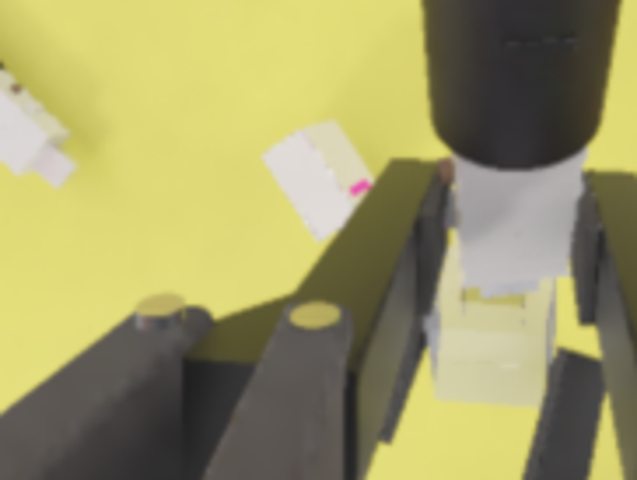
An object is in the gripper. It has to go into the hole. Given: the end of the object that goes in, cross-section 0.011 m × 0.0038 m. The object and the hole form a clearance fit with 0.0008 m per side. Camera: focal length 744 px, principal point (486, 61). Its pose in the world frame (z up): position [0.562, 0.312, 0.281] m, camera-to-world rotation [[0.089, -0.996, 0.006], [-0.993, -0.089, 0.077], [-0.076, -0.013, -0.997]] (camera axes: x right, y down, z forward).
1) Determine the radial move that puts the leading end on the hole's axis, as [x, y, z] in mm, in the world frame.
[0.3, 3.0, -0.3]

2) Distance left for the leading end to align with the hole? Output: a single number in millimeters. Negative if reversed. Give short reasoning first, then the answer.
Leading end at (508, 286), hole at (493, 288)
Gap along the axis ≈ 2.5 mm
Pushed straight in, it lands at (508, 292)
Its miss has a component of 15.0 px right
Scale that way ≈ 5.06 px/mm
Offset = 15.0 / 5.06 = 3.0 mm
So: +3.0

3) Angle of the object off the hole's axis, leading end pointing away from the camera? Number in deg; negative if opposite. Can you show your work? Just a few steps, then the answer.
If it were straight, the object would be seen about 27° from end-on
It's seen about 29° from end-on
Its tail end leans 29 - 27 = 2° farther from the camera, so its leading end points closer to the camera
So: -2

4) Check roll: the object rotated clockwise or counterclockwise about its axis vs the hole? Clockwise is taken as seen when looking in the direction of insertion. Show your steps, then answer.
Across its leading end, its midline runs from (481, 289) to (535, 283)
Matched to the hole, that would run from (481, 284) to (535, 288)
So it's rolled about 11° counterclockwise
So: counterclockwise

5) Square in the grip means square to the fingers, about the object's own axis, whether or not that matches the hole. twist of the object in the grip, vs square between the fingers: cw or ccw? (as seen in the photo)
ccw

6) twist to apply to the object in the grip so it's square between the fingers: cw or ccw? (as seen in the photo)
cw

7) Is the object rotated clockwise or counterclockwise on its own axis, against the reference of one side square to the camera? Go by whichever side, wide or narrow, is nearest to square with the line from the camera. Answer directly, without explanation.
counterclockwise

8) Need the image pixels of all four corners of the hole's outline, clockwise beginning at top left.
(462, 274), (525, 278), (524, 303), (460, 299)

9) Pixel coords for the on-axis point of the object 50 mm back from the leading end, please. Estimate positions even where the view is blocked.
(516, 113)

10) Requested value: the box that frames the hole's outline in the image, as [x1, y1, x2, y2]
[460, 274, 525, 303]

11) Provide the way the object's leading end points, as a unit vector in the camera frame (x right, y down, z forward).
[0.00, 0.72, 0.69]

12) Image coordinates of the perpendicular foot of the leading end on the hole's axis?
(493, 282)

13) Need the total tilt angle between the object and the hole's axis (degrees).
2°
